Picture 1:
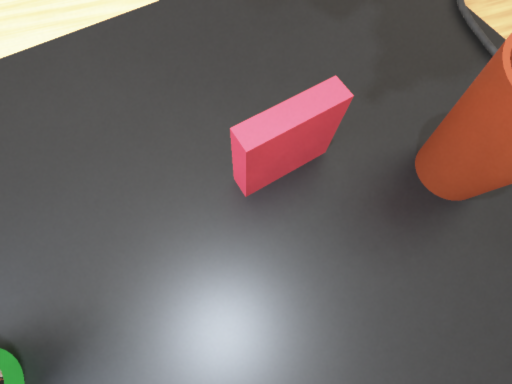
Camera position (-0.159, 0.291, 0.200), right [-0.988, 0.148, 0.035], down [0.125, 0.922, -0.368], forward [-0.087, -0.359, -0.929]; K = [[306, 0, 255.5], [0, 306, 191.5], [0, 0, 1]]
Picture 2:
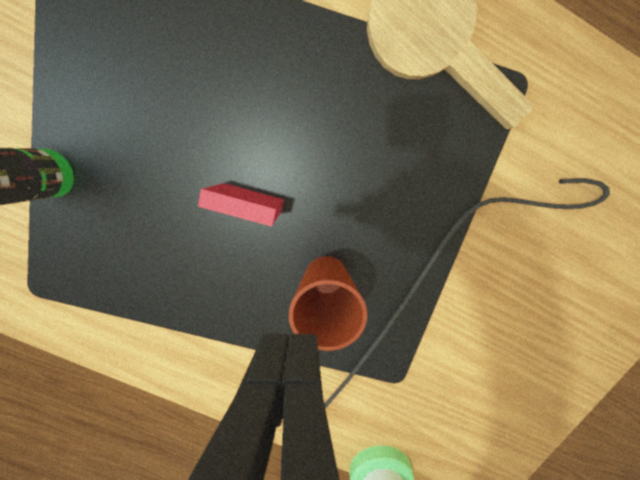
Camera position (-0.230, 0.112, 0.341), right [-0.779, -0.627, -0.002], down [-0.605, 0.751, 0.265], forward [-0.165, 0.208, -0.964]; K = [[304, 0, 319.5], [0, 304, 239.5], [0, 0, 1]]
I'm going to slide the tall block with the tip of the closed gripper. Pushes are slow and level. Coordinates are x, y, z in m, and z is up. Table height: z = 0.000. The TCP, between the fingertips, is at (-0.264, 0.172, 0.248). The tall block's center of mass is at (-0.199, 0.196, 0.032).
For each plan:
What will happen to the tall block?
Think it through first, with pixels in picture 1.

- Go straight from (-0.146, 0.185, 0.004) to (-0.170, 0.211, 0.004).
Center of mass: (286, 142)
Path: (206, 157) to (243, 186)
Looking along the push, its line passes 0.032 m right of the center of mass.
Pushing on the right turns it counterclockwise.
Answer: It slides, and turns counterclockwise by about 20° (seen from above).
